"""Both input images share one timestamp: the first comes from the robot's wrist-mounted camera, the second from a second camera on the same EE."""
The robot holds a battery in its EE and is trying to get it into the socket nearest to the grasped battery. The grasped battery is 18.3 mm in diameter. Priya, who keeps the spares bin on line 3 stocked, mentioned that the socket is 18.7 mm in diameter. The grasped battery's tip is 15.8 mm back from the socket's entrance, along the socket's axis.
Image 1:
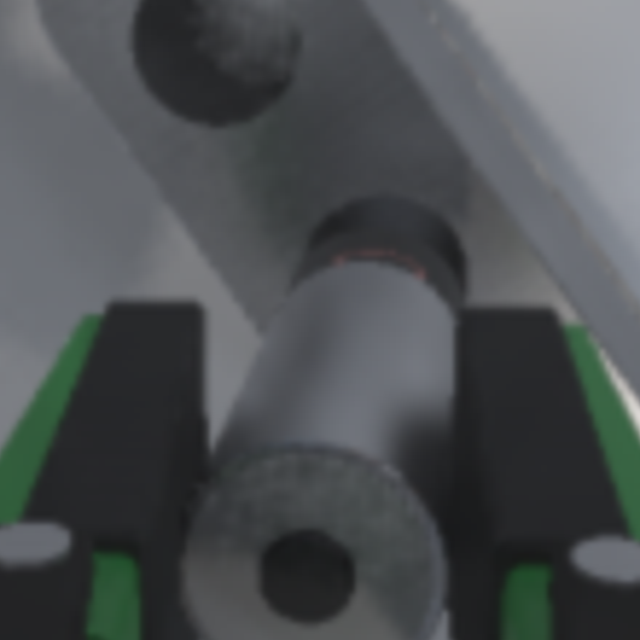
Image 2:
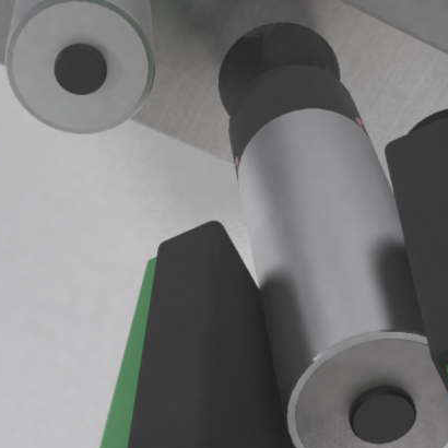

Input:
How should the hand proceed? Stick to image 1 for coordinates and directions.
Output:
It's lined up and straight, so guide it straight in.
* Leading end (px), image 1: (374, 314)
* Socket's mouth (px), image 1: (384, 278)
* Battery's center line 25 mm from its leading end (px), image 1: (355, 389)
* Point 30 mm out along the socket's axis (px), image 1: (364, 353)
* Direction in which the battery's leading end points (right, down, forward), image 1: [0.16, -0.26, 0.95]
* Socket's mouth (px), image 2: (279, 81)
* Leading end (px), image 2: (292, 125)
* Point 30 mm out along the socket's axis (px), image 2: (307, 171)
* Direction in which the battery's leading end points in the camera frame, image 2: [-0.10, -0.55, 0.83]
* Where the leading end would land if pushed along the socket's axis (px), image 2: (279, 81)
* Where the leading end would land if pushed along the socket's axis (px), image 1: (384, 277)
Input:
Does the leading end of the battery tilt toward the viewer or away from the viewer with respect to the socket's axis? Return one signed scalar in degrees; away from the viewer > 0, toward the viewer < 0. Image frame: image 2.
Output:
0
